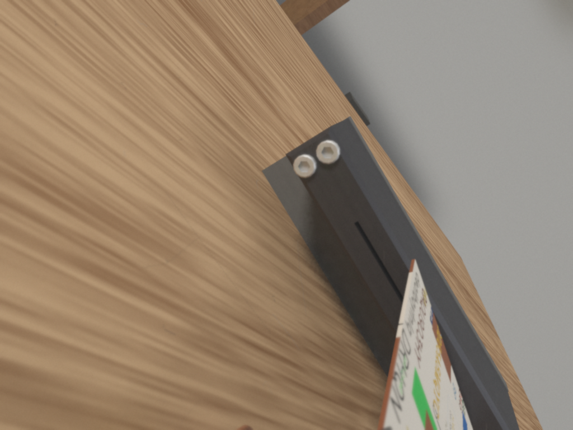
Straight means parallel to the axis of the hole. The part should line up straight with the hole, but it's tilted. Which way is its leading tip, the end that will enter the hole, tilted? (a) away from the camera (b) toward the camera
b
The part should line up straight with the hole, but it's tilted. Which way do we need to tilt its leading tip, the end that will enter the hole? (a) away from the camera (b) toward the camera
a
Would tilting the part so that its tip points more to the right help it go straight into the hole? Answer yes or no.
no
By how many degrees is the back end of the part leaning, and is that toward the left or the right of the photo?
4°, toward the left.
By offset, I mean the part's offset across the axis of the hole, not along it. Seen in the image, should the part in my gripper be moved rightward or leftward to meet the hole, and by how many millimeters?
Leftward, 9.6 mm
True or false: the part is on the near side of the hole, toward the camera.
False
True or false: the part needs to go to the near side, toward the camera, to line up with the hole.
True
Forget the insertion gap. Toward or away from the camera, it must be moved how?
Toward the camera
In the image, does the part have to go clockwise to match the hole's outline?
No.
